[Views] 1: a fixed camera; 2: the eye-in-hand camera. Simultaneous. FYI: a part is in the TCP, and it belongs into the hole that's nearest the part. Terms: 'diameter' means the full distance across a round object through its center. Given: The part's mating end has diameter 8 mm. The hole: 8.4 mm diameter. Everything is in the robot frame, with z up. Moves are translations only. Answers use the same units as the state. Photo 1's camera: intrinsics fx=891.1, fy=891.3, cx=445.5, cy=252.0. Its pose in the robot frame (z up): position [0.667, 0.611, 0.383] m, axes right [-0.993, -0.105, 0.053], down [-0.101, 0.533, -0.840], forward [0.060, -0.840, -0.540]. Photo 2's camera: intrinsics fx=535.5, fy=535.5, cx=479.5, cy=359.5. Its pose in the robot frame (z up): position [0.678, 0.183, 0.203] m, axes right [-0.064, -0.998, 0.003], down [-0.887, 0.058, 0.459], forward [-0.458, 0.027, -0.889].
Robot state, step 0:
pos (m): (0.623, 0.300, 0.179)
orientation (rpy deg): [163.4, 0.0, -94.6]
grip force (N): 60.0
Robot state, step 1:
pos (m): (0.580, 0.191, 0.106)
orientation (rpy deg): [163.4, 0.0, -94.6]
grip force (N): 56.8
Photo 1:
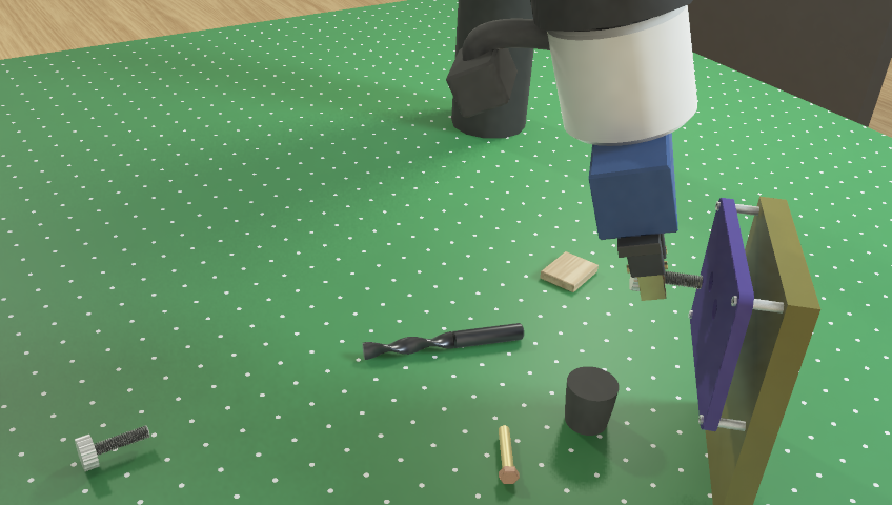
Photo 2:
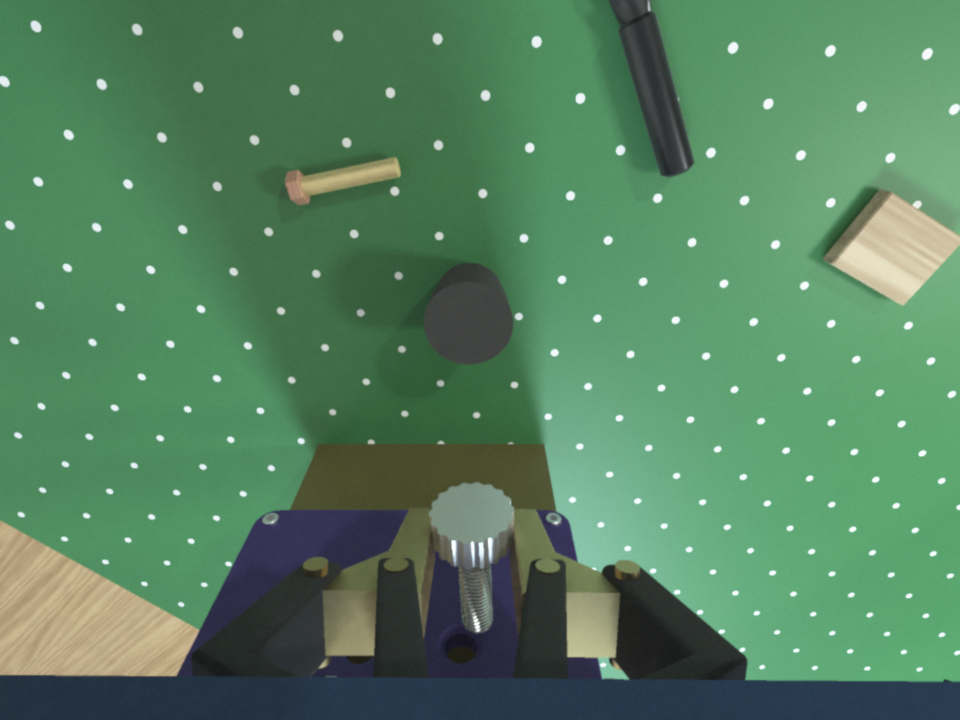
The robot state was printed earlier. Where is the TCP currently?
(0.580, 0.191, 0.106)

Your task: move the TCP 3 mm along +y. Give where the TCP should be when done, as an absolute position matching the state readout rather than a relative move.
(0.580, 0.194, 0.106)
